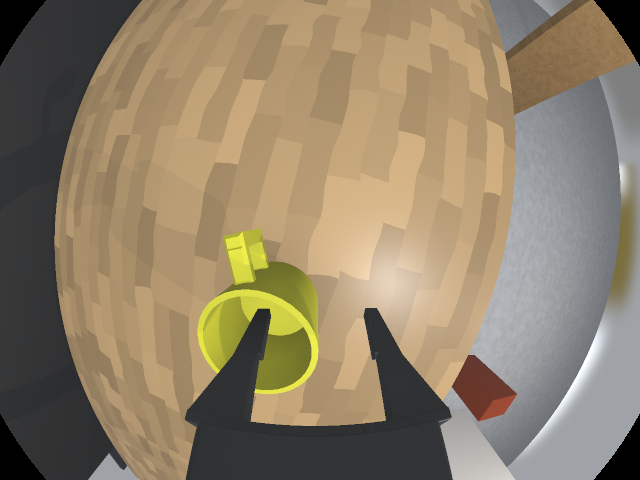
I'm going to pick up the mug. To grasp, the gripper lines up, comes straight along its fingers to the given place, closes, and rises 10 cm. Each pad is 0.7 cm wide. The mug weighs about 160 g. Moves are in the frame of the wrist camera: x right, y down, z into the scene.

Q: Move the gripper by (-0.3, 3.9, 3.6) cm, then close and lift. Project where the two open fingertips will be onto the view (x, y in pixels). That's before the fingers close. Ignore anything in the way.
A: (279, 344) and (349, 344)

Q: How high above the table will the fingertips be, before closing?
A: 2.3 cm

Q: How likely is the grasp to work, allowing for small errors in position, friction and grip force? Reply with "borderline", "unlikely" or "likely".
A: unlikely

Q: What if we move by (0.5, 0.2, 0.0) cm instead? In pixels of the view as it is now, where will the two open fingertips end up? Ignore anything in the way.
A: (278, 315) and (371, 314)

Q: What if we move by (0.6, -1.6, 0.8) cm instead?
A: (281, 283) and (371, 282)

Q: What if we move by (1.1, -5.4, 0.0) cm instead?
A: (287, 218) and (383, 219)

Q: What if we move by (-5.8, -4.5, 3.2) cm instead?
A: (206, 235) and (275, 235)

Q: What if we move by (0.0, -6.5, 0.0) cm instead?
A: (269, 200) and (365, 200)

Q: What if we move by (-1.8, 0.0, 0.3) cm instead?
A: (243, 309) and (333, 310)

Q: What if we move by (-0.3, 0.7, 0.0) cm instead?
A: (265, 322) and (358, 322)
